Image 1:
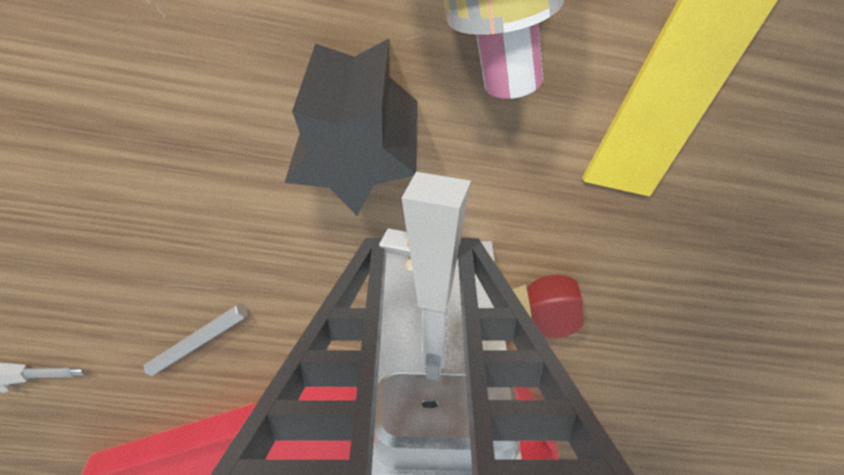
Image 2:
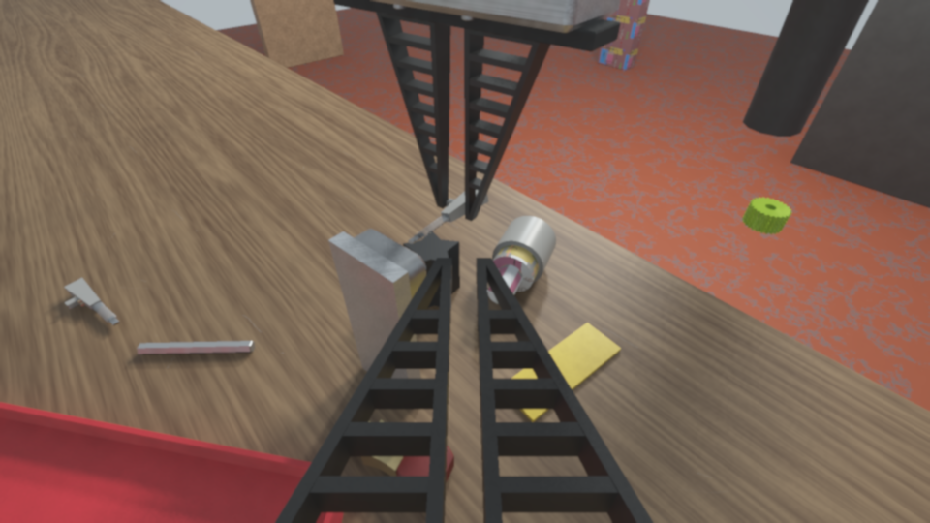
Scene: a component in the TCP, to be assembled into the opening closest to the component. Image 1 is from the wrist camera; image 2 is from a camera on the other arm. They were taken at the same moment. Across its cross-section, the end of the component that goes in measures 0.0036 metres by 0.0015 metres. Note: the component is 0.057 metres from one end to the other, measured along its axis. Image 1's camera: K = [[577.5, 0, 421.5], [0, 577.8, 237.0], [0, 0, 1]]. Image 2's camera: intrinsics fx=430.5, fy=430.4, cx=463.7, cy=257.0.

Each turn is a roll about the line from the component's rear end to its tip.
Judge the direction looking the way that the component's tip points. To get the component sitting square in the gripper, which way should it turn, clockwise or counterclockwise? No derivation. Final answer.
Counterclockwise
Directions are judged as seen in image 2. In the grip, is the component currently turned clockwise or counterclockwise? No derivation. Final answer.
Counterclockwise
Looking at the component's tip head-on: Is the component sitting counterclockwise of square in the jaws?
Yes
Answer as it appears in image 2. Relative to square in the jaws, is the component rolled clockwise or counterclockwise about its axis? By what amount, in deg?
Counterclockwise, 16.7°
